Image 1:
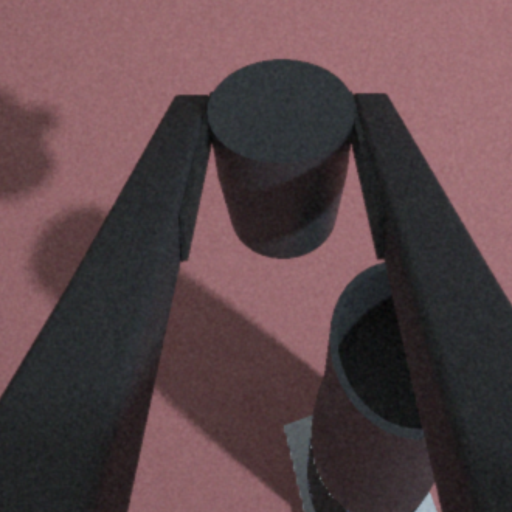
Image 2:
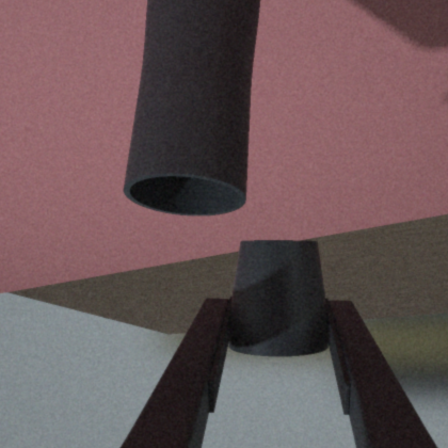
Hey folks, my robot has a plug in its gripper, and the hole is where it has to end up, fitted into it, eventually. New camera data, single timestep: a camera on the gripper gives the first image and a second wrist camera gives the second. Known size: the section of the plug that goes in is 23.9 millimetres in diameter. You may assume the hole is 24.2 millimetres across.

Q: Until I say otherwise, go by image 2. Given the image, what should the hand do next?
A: Swing the plug's tail end 13° toward the viewer, pivoting on its leading end. Move the plug 22.9 mm to the left and 19.2 mm toward the viewer. Then guide it straight in.
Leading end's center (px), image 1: [283, 210]
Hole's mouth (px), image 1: [408, 342]
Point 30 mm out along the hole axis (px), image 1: [434, 269]
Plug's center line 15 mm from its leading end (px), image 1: [282, 153]
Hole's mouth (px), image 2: [186, 197]
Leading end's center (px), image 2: [279, 241]
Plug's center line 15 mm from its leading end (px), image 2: [278, 299]
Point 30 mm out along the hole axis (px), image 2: [172, 339]
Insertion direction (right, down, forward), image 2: [0.01, -0.93, 0.37]
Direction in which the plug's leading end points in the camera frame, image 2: [0.00, -0.99, 0.15]
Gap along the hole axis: 4.1 mm
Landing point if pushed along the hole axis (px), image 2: [279, 226]
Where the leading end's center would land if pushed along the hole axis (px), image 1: [283, 220]

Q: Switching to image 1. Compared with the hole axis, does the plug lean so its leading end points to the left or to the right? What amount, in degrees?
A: 4° right
